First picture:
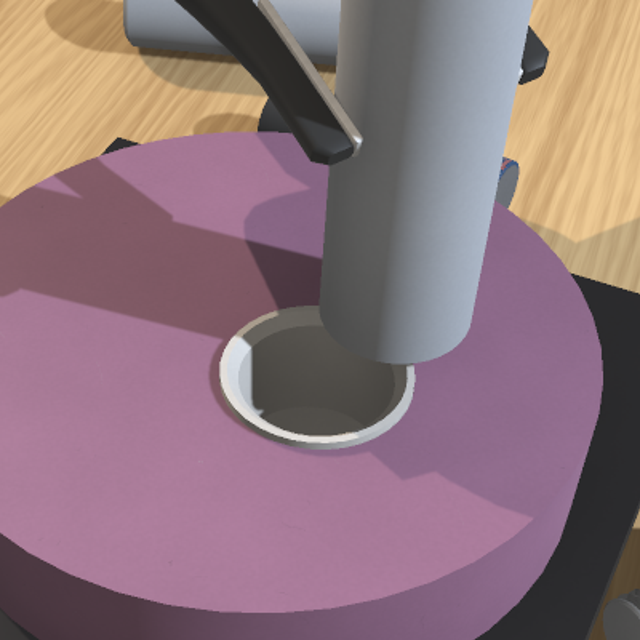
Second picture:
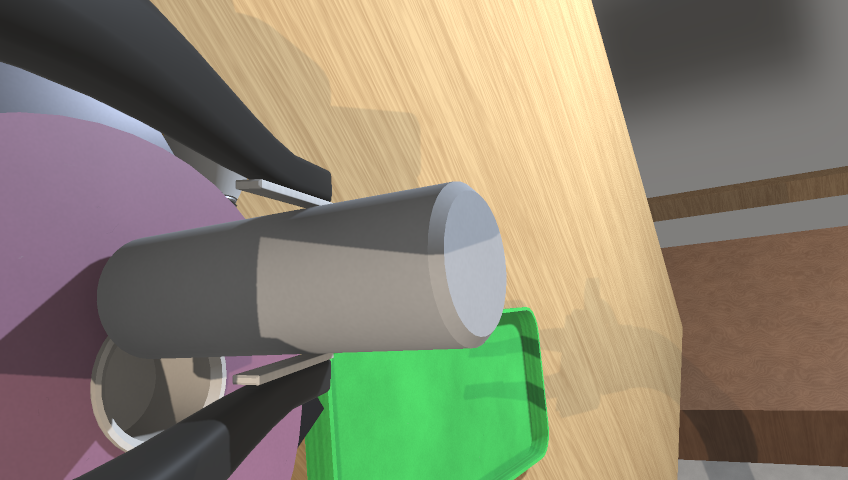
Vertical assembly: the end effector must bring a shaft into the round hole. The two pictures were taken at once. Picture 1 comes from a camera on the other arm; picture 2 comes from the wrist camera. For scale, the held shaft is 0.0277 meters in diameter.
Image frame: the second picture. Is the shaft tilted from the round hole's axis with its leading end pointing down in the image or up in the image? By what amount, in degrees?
Up, 0.9 degrees
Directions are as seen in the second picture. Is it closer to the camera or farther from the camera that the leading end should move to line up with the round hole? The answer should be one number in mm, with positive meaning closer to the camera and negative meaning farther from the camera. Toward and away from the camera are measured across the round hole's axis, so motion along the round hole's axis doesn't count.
-5.0
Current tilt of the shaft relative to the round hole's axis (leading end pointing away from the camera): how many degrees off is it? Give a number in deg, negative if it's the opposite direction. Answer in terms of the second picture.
-1.5
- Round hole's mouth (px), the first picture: (316, 370)
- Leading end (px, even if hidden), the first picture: (393, 316)
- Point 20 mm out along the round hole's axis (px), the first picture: (323, 286)
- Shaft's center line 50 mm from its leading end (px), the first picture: (424, 86)
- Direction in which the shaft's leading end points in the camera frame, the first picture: [0.04, 0.67, 0.74]
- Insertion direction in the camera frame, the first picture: [0.04, 0.69, 0.72]
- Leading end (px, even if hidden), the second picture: (149, 297)
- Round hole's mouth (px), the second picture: (167, 379)
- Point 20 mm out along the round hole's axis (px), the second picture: (226, 377)
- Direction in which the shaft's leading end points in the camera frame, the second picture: [-0.87, 0.12, 0.48]
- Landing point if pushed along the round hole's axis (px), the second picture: (146, 298)
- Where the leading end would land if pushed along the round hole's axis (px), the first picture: (393, 321)
